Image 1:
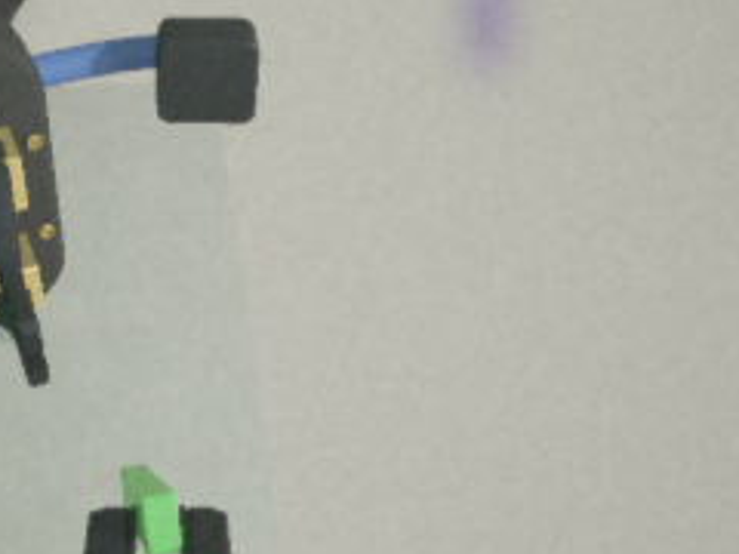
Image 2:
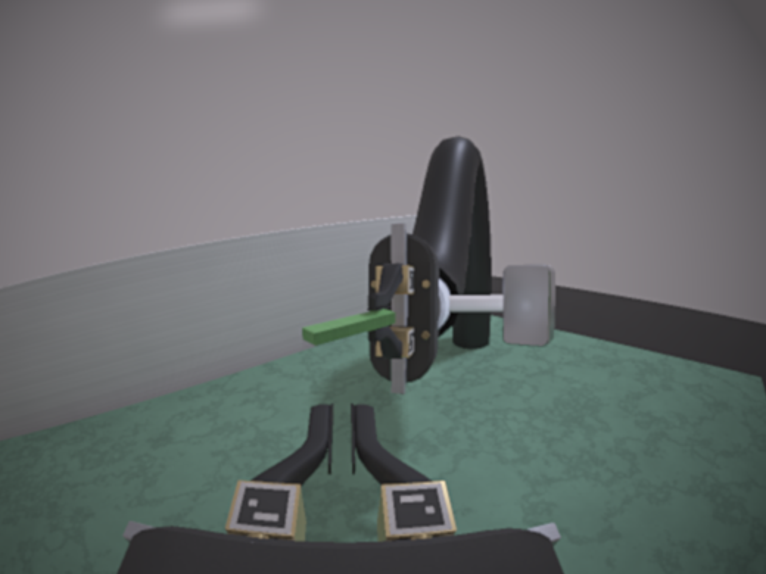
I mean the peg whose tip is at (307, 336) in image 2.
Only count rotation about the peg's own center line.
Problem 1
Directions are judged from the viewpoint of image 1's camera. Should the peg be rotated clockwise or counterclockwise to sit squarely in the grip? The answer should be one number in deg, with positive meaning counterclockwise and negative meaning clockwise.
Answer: -8
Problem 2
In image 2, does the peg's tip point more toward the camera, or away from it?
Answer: toward
